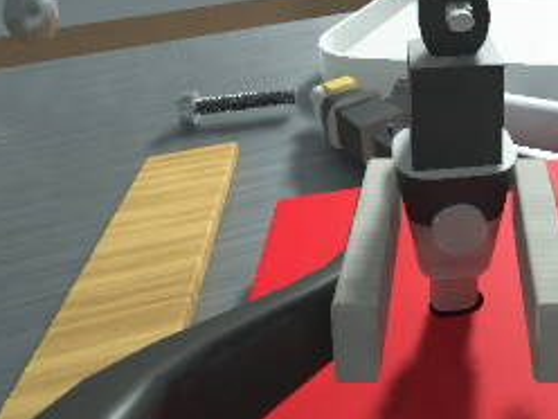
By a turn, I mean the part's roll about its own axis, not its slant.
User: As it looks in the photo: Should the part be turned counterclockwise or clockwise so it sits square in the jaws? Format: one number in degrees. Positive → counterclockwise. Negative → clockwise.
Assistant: -7
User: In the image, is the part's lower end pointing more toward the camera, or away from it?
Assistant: away
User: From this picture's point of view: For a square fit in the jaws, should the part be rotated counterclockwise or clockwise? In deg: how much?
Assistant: 7 degrees clockwise
